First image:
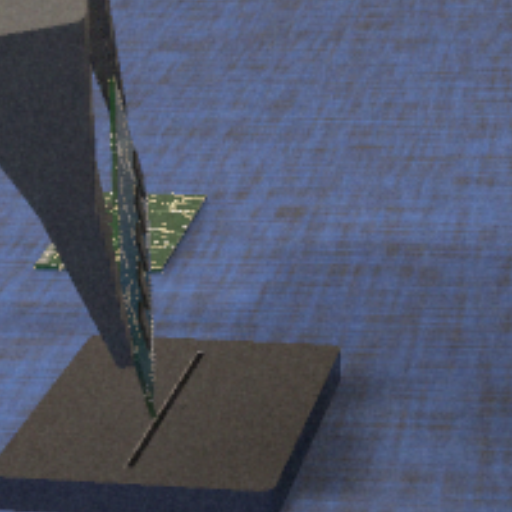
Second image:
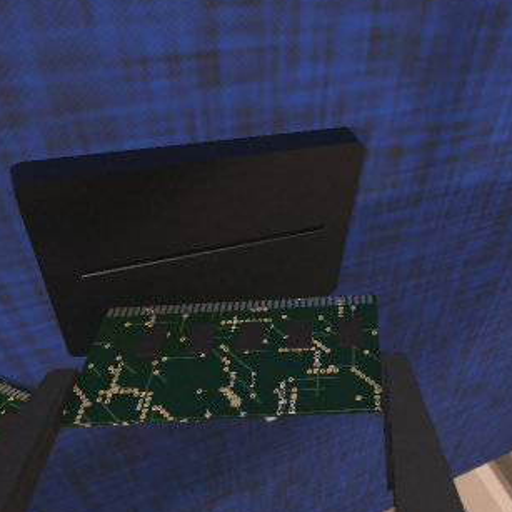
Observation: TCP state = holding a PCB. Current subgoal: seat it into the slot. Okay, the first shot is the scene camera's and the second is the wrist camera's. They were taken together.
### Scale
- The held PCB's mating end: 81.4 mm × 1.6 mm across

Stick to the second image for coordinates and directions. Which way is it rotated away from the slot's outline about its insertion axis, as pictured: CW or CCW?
CCW

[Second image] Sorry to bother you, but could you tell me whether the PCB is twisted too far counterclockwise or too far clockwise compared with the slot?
Counterclockwise

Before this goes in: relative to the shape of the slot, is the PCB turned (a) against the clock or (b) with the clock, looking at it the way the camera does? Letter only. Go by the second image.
a

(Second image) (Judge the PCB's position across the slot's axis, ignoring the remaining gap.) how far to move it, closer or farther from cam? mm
farther, 3 mm

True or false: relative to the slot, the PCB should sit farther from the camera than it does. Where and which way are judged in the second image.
True

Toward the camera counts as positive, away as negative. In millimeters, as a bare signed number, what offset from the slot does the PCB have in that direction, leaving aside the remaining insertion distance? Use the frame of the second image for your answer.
3

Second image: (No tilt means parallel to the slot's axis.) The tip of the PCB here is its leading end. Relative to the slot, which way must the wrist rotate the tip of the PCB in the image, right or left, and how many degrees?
Left, 24.3 degrees

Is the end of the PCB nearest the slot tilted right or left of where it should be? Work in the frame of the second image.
right

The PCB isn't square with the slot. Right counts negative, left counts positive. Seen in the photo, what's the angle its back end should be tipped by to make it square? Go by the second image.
-24.3°

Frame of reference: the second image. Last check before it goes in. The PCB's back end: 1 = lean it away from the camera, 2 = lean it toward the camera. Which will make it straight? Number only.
1
